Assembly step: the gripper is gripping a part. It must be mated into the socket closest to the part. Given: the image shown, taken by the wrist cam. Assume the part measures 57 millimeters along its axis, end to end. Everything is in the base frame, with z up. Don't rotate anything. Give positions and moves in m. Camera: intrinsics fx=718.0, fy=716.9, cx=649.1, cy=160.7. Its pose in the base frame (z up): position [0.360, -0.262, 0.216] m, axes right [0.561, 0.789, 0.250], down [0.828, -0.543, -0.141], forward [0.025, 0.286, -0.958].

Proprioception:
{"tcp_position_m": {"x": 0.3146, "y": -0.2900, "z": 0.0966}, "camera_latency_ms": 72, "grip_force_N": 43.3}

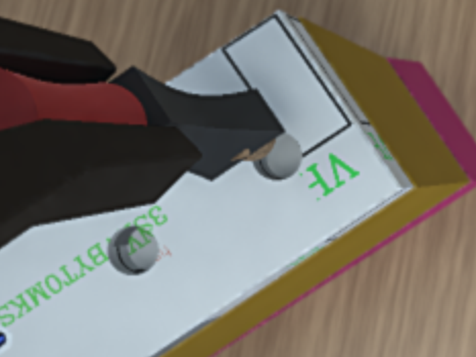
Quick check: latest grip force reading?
43.3 N
